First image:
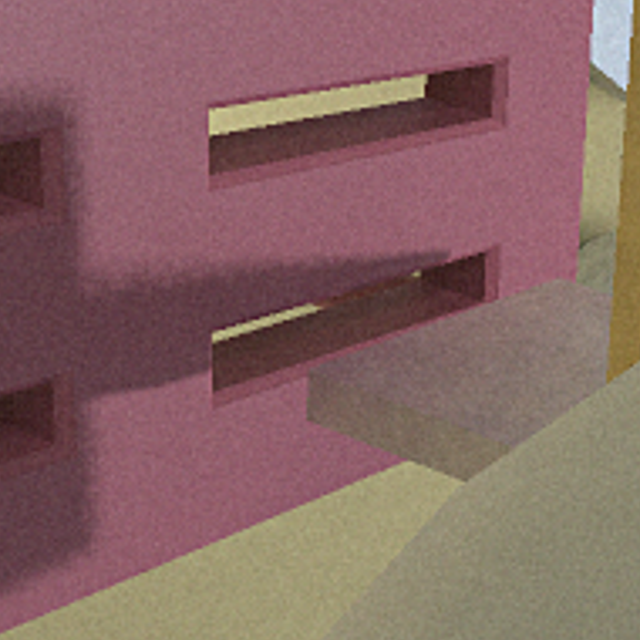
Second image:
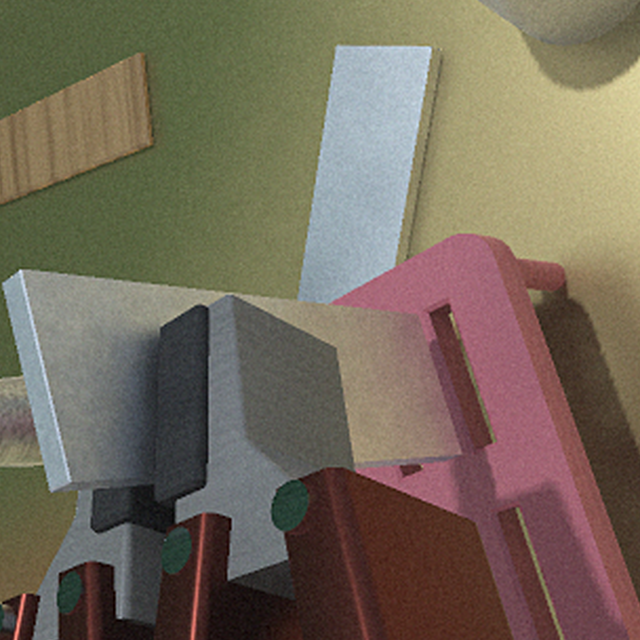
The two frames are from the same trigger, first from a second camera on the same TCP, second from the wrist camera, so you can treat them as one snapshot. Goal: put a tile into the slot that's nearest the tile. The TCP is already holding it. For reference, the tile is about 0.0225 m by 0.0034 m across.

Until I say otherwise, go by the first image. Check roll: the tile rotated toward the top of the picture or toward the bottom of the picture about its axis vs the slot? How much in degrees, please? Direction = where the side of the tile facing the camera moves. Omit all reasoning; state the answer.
0°
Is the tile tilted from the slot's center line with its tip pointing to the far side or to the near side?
near side
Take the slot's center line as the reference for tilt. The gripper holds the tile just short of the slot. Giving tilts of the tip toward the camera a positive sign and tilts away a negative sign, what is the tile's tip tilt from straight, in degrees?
+2°
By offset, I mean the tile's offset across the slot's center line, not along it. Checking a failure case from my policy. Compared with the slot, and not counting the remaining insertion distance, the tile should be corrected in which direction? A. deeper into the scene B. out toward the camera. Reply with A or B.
A
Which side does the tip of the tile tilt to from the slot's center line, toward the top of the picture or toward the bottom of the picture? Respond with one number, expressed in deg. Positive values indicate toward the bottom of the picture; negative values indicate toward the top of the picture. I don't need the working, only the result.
0
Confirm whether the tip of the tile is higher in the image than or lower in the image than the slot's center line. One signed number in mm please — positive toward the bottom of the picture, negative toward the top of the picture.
0
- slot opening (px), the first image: (368, 319)
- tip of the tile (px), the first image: (441, 341)
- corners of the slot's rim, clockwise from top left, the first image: (220, 336), (493, 253), (491, 304), (221, 396)
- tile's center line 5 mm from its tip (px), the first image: (504, 365)
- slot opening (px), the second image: (459, 376)
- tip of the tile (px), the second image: (431, 387)
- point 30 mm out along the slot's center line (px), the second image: (342, 381)
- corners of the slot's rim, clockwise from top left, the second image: (426, 312), (446, 302), (494, 442), (472, 450)
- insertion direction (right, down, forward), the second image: [0.68, -0.06, 0.73]
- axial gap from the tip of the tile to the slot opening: 7 mm
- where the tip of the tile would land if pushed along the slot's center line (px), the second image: (457, 386)
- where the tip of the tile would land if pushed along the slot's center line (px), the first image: (354, 310)
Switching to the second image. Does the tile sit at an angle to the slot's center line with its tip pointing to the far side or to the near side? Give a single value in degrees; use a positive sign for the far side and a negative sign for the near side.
1
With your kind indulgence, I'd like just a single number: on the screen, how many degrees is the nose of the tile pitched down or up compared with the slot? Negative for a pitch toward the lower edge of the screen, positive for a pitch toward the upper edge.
-2°
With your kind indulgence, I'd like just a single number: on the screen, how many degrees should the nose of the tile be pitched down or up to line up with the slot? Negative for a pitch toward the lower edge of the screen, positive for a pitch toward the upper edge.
+2°
